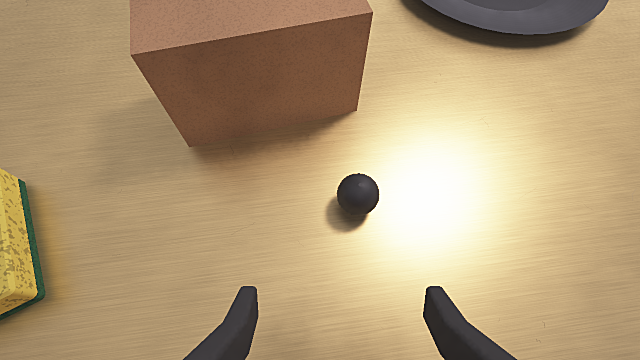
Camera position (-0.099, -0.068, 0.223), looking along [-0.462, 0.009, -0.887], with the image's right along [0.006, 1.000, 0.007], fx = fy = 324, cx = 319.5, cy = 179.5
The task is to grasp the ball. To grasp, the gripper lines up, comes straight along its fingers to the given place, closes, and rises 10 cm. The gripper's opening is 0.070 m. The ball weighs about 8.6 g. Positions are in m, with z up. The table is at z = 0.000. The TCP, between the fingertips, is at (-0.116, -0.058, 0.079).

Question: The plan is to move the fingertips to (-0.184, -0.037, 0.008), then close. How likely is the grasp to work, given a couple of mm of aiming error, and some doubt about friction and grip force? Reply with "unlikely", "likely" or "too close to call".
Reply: too close to call
